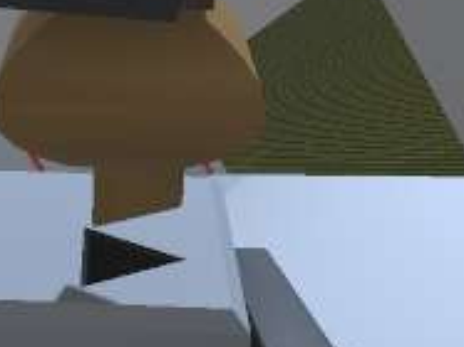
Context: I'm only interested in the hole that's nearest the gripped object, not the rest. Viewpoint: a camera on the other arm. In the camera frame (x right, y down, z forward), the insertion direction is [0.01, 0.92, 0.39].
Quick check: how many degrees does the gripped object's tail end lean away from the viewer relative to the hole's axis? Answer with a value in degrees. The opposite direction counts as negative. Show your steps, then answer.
If it were straight, the gripped object would be seen about 62° from end-on
It's seen about 63° from end-on
Its tail end leans 63 - 62 = 1° away from the viewer, so its leading end points toward the viewer
=> 1
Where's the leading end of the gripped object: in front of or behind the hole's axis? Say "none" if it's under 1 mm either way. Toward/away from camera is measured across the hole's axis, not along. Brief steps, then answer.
Leading end at (123, 205), hole at (116, 256)
Gap along the axis ≈ 7.5 mm
Pushed straight in, it lands at (121, 269)
Its miss has a component of 12.6 px toward the viewer
Scale that way ≈ 4.85 px/mm
Offset = 12.6 / 4.85 = 2.6 mm
=> In front
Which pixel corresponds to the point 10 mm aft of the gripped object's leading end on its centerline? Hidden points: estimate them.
(125, 114)
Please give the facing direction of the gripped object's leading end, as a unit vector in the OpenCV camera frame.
[0.01, 0.93, 0.37]
